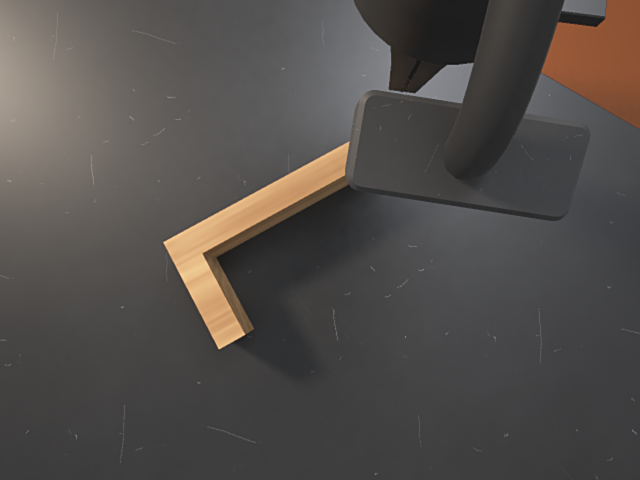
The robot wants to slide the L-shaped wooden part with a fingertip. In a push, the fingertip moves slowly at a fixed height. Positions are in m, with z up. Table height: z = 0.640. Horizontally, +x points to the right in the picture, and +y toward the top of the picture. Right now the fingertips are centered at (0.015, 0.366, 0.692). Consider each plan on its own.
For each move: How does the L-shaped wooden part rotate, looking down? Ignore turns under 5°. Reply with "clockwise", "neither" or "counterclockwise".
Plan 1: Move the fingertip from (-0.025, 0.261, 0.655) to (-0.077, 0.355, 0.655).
counterclockwise
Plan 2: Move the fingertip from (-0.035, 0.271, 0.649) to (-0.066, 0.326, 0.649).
counterclockwise
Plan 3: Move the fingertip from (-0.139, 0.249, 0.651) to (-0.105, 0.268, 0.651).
neither
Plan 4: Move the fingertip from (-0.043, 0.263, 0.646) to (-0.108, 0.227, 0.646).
clockwise
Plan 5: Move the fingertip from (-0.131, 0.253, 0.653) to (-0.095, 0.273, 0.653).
neither
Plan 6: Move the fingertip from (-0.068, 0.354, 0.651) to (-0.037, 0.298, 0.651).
clockwise
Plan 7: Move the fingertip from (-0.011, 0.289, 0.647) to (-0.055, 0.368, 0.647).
counterclockwise
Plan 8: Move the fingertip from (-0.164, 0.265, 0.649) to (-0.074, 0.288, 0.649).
neither
